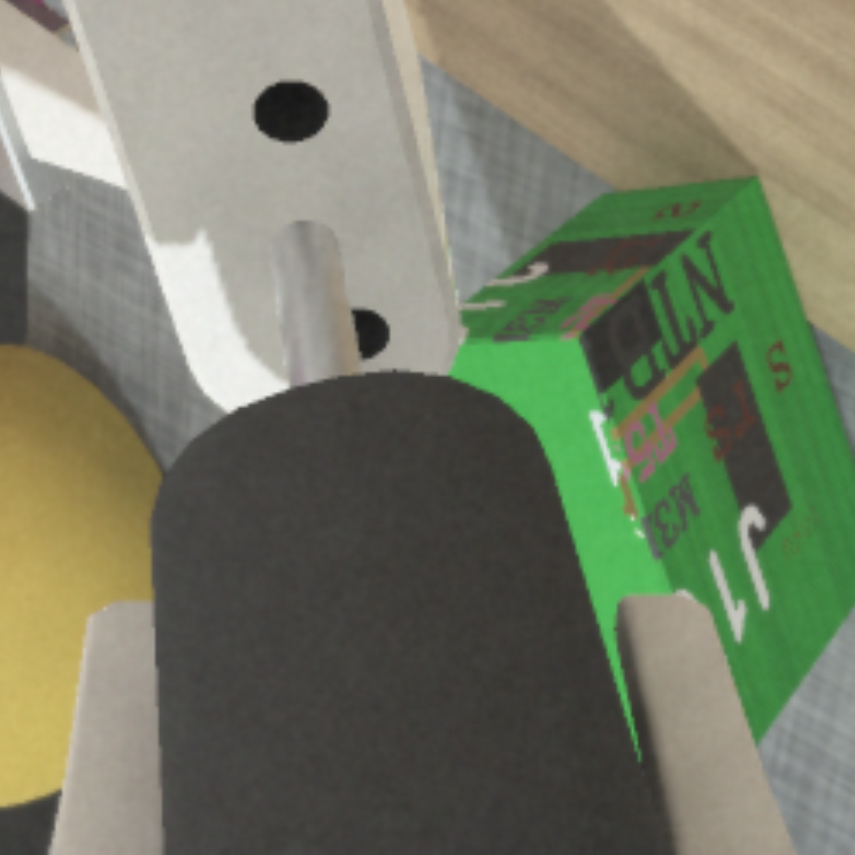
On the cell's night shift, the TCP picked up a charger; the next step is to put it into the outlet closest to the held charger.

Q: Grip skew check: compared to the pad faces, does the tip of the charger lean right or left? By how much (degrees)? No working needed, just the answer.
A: left, 4°
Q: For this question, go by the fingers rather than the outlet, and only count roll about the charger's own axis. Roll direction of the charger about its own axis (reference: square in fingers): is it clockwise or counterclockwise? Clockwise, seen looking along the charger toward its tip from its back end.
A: counterclockwise
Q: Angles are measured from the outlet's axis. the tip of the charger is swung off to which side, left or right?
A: left
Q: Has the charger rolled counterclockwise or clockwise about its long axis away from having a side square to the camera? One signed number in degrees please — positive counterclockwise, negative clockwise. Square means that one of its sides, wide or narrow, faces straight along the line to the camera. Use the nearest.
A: +5
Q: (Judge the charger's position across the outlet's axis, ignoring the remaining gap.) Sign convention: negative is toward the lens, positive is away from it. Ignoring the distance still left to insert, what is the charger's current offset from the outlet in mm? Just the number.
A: 8
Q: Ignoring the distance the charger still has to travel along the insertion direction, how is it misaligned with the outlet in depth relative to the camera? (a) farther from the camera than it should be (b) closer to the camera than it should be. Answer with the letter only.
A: a
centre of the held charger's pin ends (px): (335, 352)
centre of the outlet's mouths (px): (323, 227)
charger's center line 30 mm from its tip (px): (406, 759)
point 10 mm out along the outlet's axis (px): (331, 334)
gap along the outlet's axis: 3 mm
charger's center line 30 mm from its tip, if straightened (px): (365, 765)
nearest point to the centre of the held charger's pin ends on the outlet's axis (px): (326, 262)
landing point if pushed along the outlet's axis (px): (332, 316)
